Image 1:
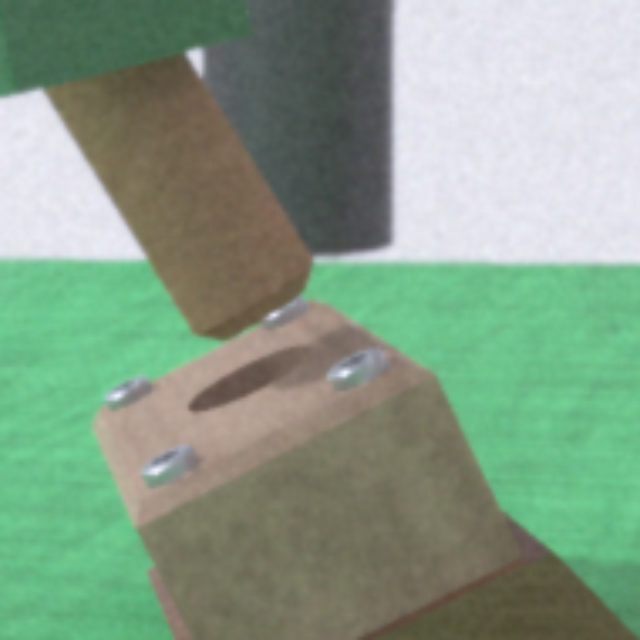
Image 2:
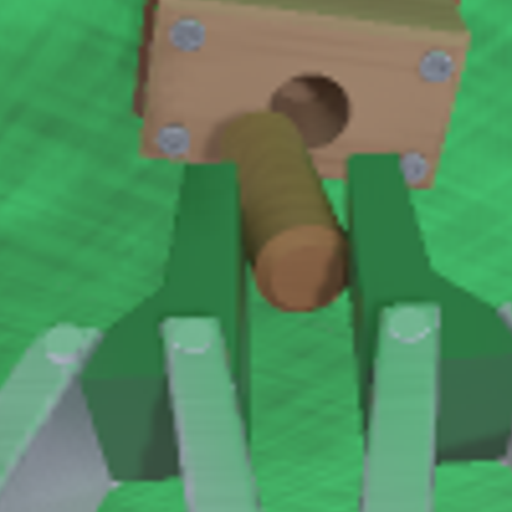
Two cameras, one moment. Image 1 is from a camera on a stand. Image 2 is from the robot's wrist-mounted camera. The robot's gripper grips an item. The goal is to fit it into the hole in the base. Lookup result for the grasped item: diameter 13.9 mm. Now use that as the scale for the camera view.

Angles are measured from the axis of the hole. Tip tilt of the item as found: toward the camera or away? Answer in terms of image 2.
As found, the tip is tilted 3° away from the camera.
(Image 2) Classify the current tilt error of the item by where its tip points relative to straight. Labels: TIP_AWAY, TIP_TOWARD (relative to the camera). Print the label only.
TIP_AWAY
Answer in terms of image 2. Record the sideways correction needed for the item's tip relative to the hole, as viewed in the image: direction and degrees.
Right, 7°
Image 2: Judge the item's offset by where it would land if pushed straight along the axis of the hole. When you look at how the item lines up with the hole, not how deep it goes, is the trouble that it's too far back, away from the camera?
Yes
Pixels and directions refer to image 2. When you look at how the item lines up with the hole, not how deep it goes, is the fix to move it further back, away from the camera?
No
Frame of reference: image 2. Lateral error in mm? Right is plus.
-9.0 mm
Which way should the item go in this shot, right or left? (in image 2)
It should go right.
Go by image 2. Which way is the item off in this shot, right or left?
It's off to the left.
